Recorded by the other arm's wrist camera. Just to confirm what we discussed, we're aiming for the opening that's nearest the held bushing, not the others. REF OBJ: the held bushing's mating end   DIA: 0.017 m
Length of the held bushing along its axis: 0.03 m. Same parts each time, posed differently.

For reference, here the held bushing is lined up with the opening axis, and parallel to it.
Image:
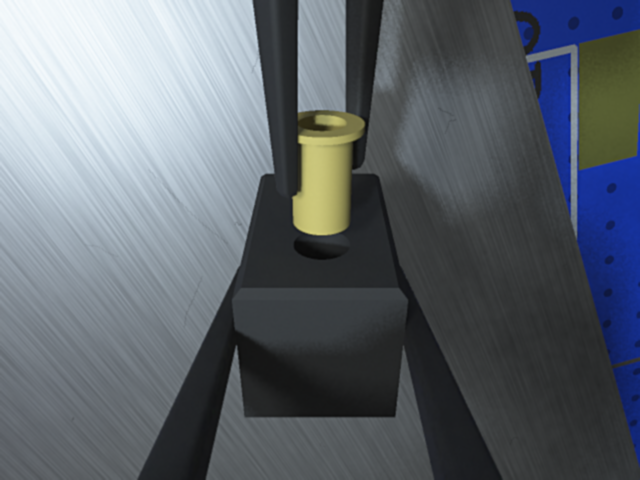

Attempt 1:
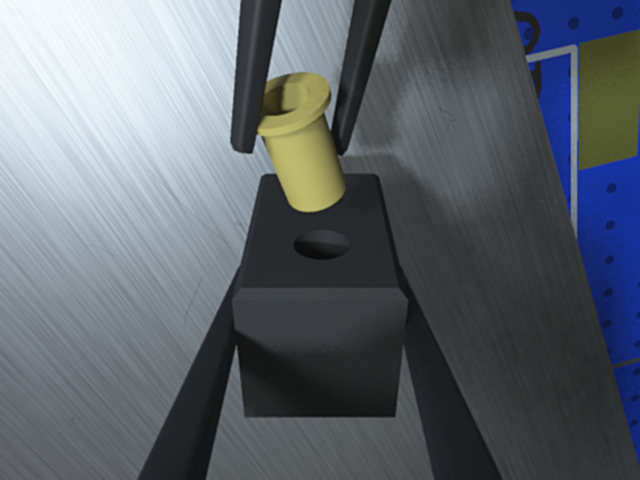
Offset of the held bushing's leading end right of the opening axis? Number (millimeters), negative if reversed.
-1.5
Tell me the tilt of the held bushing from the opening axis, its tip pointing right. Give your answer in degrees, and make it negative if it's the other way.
15
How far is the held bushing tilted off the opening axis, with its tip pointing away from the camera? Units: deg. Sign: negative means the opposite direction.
16
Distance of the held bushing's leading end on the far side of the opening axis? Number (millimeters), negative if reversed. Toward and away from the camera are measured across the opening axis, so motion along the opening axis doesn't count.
-4.2
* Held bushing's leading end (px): (316, 189)
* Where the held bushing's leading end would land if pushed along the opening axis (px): (316, 251)
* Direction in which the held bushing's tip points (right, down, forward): [0.26, 0.66, 0.71]
